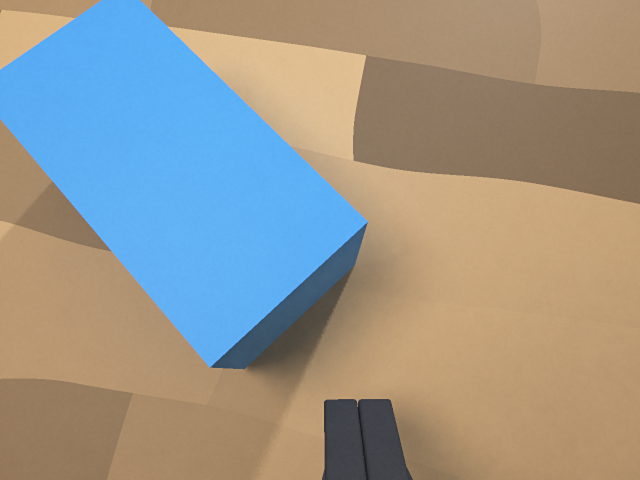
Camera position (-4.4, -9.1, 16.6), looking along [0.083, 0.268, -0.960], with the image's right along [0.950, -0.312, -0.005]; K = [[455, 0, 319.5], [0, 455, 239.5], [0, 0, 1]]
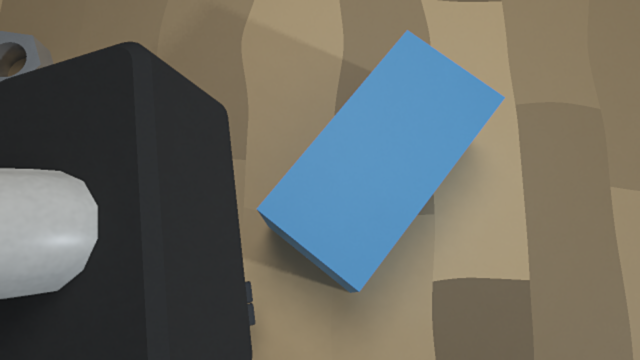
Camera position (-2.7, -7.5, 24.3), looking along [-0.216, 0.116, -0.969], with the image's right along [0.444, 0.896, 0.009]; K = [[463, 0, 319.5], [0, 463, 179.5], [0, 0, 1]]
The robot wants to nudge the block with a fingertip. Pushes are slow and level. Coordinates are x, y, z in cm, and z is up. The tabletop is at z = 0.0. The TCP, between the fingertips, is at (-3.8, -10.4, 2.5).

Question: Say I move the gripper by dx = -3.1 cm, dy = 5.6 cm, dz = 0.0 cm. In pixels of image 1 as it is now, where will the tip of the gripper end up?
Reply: (206, 263)

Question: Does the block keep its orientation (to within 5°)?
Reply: No

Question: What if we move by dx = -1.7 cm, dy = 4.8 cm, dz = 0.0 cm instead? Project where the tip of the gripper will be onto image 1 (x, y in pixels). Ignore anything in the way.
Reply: (255, 271)
